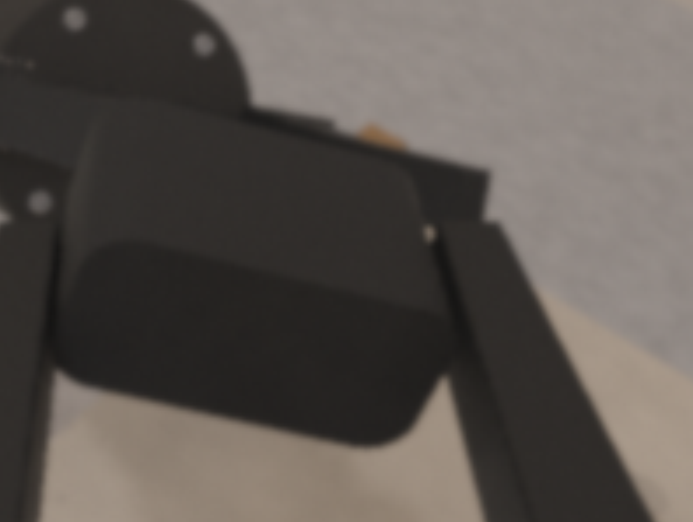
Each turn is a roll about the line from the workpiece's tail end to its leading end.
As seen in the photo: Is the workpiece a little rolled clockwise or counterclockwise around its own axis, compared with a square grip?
Clockwise
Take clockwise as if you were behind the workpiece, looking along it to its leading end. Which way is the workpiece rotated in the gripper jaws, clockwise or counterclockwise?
Clockwise
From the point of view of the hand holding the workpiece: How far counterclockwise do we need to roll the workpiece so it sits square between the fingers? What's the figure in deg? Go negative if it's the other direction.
18
